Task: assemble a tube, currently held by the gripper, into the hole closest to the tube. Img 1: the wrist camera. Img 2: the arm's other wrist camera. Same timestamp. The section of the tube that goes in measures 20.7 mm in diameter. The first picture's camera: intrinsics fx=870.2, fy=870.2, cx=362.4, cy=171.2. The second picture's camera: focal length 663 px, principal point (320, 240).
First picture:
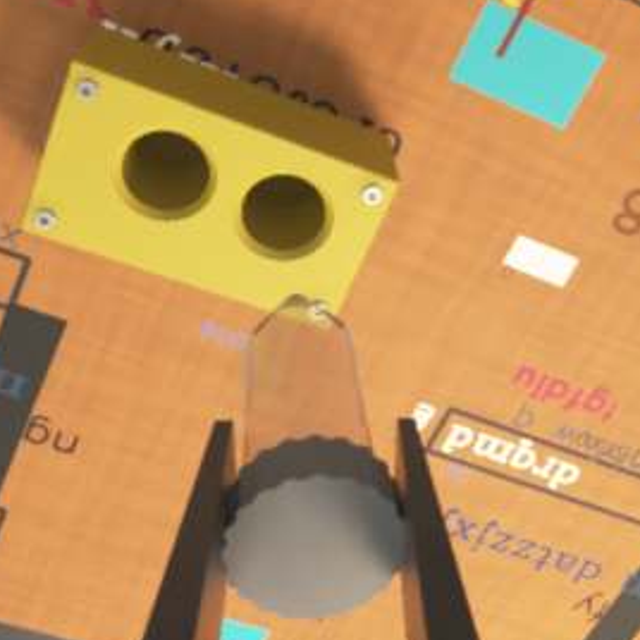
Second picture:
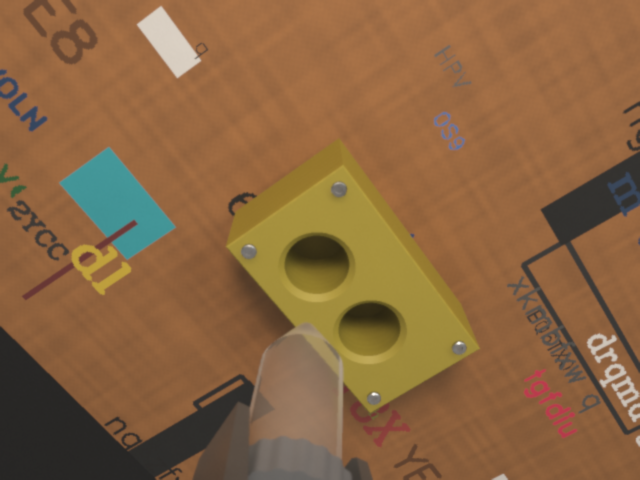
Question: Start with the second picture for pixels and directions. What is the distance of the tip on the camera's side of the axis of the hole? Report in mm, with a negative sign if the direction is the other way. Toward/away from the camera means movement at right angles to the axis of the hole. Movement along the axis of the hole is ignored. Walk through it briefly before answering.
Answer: The second picture: tip at (306, 330), hole at (316, 268)
The first picture: tip at (296, 304), hole at (283, 216)
Let g be the gap along the axis, d the offset away from the second picture's camera, and s the offset to the right in the second picture
s ≈ -3.3 mm
In the second picture it looks 17.0 mm out along the axis: 0.44 g + 0.9 d + 0.02 s = 17.0
In the first picture it looks 18.1 mm out along the axis: 0.44 g - 0.73 d + 0.52 s = 18.1
Solving: g = 42.2 mm, d = -1.7 mm
=> 1.7
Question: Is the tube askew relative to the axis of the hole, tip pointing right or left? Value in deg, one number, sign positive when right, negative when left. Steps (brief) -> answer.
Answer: Tip at (306, 330)
50 mm back along its center line: (290, 459)
If it were straight, that would be at (304, 460)
The difference has a component of 14.0 px left
At about 4.94 px/mm, that's 14.0 / 4.94 = 2.8 mm
Its tail end leans asin(2.8 / 50) = 3° that way, so its tip points right
=> 3
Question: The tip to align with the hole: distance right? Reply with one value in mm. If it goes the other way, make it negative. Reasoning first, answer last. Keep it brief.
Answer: Tip at (306, 330), hole at (316, 268)
Gap along the axis ≈ 42.3 mm
Pushed straight in, it lands at (307, 263)
Its miss has a component of 10.0 px left
Scale that way ≈ 3.02 px/mm
Offset = 10.0 / 3.02 = 3.3 mm
=> 3.3
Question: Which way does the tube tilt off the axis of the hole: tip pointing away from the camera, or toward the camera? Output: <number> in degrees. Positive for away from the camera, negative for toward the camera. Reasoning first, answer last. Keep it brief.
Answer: Tip at (306, 330)
50 mm back along its center line: (290, 459)
If it were straight, that would be at (304, 460)
The difference has a component of 0.8 px toward the camera
At about 3.87 px/mm, that's 0.8 / 3.87 = 0.2 mm
Its tail end leans asin(0.2 / 50) = 0° that way
=> 0
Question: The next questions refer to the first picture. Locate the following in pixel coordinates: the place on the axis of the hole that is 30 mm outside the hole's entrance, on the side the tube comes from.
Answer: (280, 276)
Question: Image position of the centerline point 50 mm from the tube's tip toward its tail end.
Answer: (309, 467)
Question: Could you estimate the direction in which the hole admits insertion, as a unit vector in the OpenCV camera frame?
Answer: [-0.06, -0.39, 0.92]
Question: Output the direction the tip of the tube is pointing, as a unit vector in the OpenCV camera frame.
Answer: [-0.11, -0.37, 0.92]
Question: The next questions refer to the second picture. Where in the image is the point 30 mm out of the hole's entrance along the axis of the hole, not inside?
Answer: (317, 313)
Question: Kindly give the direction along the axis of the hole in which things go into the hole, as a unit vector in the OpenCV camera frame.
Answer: [-0.01, -0.40, 0.92]
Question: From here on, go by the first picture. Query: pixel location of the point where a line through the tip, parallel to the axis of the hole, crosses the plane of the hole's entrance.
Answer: (298, 215)
